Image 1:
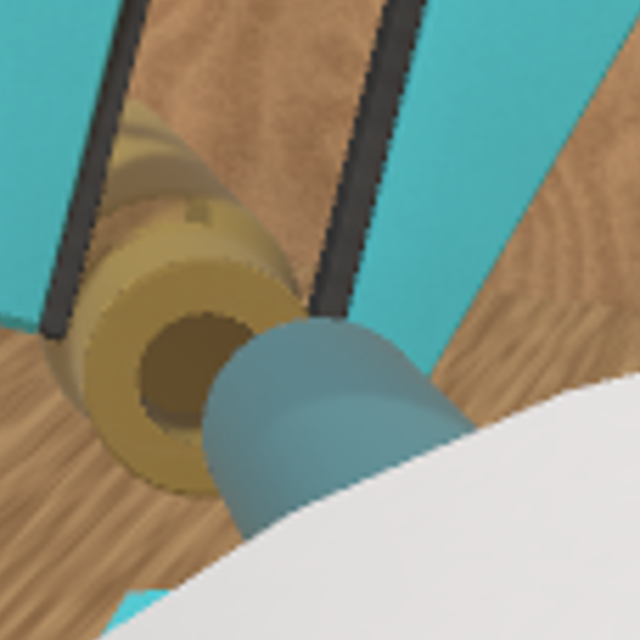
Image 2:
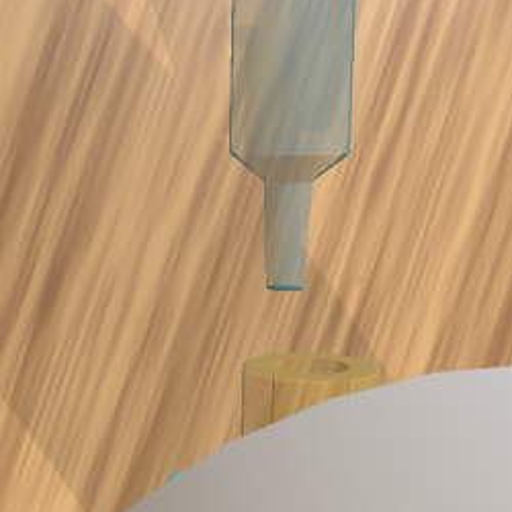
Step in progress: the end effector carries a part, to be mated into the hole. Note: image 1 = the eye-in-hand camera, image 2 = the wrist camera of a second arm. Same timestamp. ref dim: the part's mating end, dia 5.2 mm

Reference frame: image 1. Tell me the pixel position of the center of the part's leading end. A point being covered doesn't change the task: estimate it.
(286, 387)
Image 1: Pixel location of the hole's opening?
(205, 379)
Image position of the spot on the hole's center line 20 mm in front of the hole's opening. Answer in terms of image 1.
(239, 437)
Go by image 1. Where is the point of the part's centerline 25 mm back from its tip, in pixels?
(343, 467)
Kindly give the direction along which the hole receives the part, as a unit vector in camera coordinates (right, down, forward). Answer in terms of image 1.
[0.02, -0.10, 0.99]
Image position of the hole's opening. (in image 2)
(311, 365)
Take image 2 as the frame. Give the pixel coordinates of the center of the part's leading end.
(285, 288)
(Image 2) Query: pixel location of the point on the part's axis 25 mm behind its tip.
(291, 58)
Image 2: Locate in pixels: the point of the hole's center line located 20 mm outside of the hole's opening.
(317, 189)
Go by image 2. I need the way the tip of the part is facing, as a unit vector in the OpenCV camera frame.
[0.00, 0.99, 0.16]
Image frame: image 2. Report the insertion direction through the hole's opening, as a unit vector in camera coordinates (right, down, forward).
[0.00, 0.99, 0.16]
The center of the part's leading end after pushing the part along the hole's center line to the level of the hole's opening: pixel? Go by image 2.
(282, 369)
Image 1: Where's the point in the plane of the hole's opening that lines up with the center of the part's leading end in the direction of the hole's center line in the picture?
(268, 362)
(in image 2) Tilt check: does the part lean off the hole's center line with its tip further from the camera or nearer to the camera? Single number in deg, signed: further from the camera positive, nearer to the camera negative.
0
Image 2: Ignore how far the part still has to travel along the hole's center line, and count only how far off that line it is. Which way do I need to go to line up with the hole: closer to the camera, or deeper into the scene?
Deeper into the scene.
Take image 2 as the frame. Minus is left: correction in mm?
3.2 mm
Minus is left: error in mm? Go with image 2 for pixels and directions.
-3.2 mm
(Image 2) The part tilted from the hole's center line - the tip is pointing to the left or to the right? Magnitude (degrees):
0°
